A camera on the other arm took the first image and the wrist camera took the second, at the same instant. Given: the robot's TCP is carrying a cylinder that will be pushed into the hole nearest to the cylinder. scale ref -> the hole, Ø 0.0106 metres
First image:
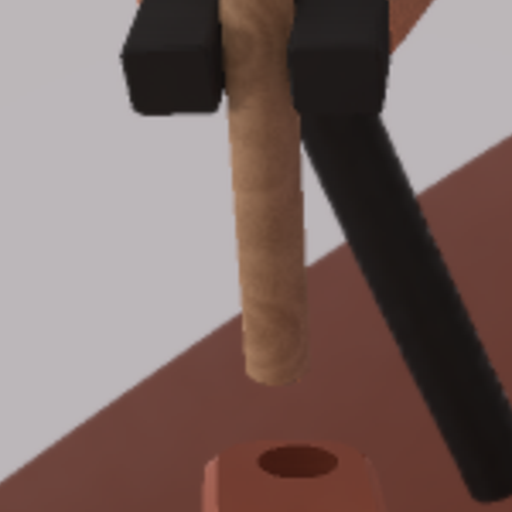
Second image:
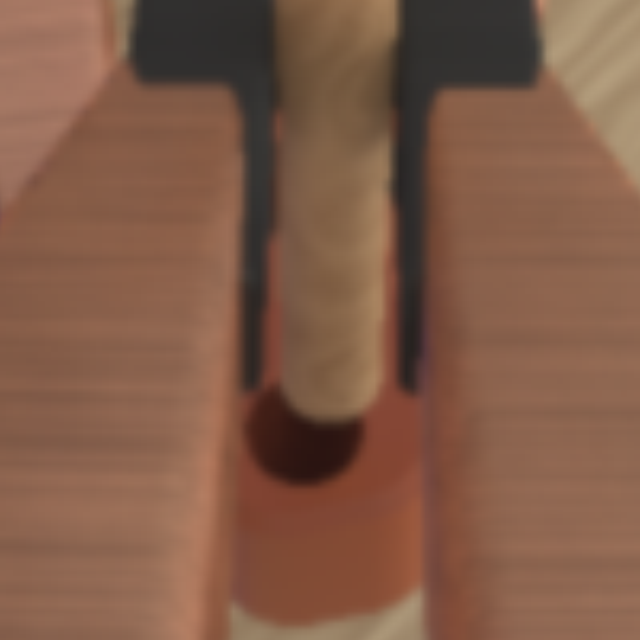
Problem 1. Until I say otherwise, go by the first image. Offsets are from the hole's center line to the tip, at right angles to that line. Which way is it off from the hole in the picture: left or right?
Left
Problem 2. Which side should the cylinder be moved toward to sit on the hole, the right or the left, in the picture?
right
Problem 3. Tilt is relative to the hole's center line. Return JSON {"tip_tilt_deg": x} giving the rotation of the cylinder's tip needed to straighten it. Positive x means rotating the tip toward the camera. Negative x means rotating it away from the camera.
{"tip_tilt_deg": 9}
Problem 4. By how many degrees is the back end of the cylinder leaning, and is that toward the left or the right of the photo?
3°, toward the left.
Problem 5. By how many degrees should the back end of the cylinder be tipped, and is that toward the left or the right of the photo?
3°, toward the right.
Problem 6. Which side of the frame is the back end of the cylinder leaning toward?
Left
